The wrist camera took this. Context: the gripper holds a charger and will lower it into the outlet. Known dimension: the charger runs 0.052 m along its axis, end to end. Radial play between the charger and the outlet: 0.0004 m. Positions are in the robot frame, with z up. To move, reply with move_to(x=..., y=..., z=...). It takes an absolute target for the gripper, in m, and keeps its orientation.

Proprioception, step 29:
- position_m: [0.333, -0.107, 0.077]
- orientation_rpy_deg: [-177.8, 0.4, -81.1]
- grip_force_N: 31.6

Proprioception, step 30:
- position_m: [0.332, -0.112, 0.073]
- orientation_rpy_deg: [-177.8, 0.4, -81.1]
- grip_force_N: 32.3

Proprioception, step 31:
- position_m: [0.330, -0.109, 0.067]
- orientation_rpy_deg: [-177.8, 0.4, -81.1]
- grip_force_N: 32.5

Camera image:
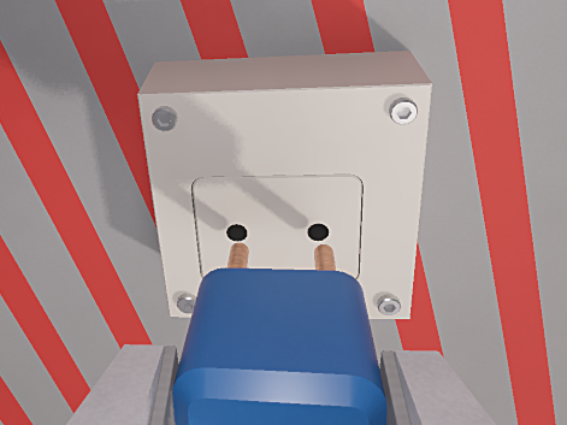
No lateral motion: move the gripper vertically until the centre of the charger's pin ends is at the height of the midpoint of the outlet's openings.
move_to(x=0.330, y=-0.109, z=0.062)
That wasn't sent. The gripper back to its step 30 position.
move_to(x=0.332, y=-0.112, z=0.073)
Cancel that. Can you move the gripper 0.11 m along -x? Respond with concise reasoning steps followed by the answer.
Now at [0.330, -0.109, 0.067]
Move by [-0.110, 0.000, 0.000]
x: 0.330 - 0.110 = 0.220
y: -0.109 + 0.000 = -0.109
z: 0.067 + 0.000 = 0.067
Final answer: move_to(x=0.220, y=-0.109, z=0.067)
